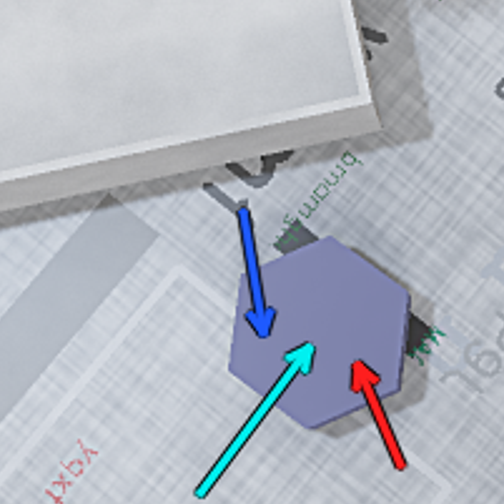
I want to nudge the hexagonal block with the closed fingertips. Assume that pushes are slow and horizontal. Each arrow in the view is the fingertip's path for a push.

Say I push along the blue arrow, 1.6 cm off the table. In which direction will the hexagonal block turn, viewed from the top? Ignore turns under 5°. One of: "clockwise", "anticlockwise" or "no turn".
anticlockwise
